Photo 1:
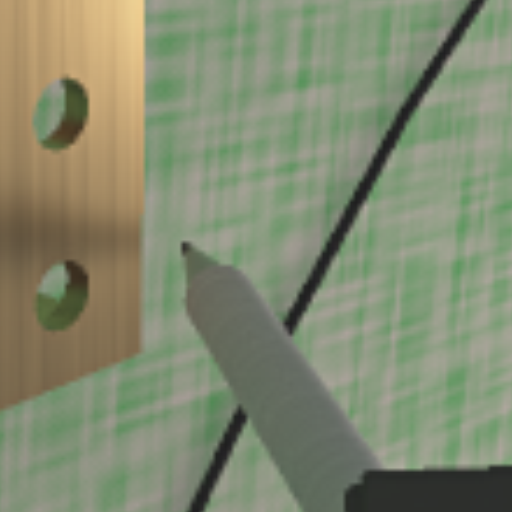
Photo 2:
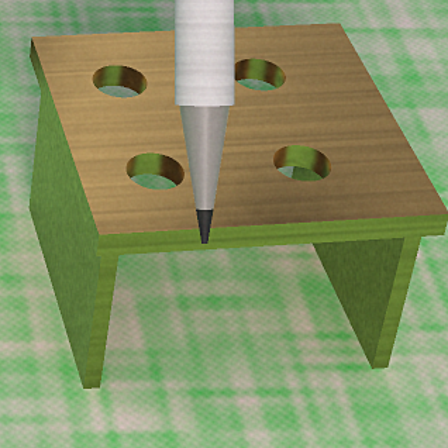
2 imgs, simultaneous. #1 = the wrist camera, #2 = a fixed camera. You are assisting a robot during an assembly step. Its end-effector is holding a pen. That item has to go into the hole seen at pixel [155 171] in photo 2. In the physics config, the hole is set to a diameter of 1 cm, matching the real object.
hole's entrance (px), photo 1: [62, 296]
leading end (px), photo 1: [184, 244]
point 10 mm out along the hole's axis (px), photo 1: [112, 317]
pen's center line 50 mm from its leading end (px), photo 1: [272, 380]
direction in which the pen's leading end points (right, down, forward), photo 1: [-0.19, -0.21, 0.96]
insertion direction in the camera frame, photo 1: [-0.71, -0.18, 0.68]
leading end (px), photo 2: [204, 243]
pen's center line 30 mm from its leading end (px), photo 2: [204, 57]
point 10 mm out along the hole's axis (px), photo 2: [162, 124]
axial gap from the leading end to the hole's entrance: 2.3 mm
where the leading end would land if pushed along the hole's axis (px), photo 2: [202, 254]
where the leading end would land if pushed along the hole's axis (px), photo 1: [173, 240]
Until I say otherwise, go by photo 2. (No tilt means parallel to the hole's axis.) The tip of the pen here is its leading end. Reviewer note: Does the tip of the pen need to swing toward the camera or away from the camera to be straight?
The tip needs to swing 33° away from the camera.
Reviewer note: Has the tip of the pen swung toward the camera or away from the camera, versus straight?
The tip has swung 33° toward the camera.
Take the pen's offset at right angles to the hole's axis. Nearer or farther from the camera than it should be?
nearer
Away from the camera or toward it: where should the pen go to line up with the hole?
Away from it
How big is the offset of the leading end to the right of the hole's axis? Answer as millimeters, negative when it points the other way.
+9.9
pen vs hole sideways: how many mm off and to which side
9.9 mm, right
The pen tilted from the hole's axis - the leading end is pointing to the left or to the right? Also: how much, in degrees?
right, 9°
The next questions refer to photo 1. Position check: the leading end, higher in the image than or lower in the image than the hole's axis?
higher
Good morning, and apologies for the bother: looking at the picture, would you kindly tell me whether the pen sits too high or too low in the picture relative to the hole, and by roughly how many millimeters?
Too high, by 13.0 mm
